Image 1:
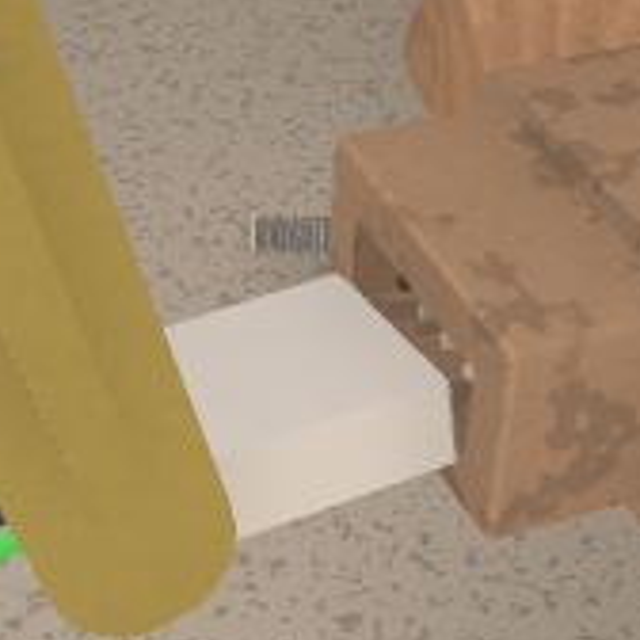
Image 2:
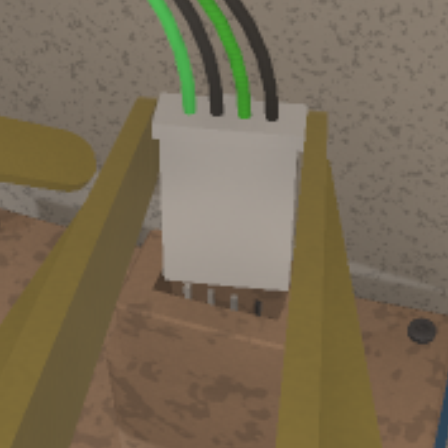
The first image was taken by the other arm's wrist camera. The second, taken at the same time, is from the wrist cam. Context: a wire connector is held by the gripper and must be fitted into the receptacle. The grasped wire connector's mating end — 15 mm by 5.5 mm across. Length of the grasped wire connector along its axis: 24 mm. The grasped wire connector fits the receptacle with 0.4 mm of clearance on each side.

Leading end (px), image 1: (398,362)
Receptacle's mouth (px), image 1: (408,333)
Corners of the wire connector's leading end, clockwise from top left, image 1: (341,271), (451,377), (460,460), (352,349)
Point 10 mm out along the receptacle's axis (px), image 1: (247,371)
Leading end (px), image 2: (228,272)
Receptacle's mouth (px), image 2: (222,286)
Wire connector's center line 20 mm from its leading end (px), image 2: (230,143)
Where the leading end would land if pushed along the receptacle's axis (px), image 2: (228,274)
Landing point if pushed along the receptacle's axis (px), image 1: (405,360)
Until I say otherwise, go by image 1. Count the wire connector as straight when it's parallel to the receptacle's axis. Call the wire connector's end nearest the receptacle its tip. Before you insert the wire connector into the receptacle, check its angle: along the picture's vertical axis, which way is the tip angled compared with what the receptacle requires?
Up
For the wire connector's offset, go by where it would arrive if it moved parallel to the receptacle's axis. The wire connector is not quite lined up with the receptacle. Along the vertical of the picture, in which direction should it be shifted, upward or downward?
Upward
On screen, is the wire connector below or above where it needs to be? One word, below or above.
below
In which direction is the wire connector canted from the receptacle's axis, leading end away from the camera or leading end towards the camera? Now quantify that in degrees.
Towards, 3°
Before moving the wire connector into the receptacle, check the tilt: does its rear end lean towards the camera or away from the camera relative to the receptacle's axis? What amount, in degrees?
Away, 3°
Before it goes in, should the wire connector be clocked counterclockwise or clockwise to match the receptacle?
clockwise
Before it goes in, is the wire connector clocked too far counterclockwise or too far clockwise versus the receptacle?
counterclockwise
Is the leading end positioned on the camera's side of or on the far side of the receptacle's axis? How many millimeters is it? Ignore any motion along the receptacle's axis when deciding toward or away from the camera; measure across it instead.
Far side, 1.5 mm
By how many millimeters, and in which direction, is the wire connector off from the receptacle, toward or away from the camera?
1.5 mm away from the camera
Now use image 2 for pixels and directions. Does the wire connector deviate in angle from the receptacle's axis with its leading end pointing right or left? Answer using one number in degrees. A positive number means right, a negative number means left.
-1
